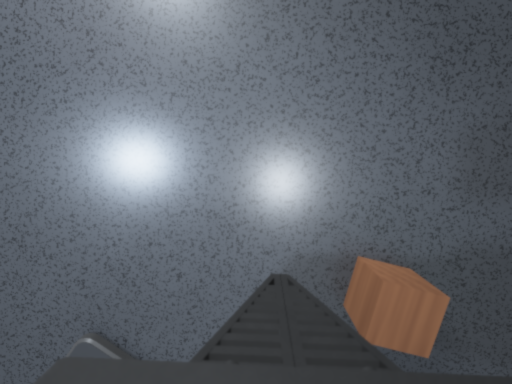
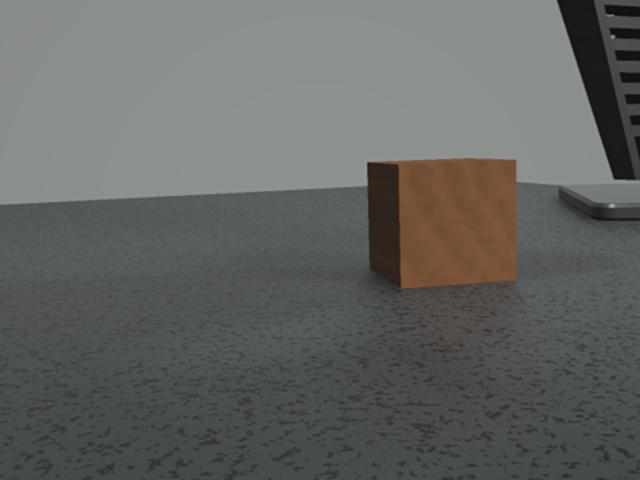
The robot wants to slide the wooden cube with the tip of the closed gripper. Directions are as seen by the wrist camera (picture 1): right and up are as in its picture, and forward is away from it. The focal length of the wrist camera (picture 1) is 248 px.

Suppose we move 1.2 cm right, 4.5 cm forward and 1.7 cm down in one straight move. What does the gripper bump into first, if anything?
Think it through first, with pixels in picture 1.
Path of the gripper's tip: [279, 281] to [289, 282]
Height above the table: 2.6 cm to -1.7 cm
After 3.0 cm, a finger hits the table at [294, 275].
Answer: The table

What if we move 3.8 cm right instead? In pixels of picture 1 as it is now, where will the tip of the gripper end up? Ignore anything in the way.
[349, 281]
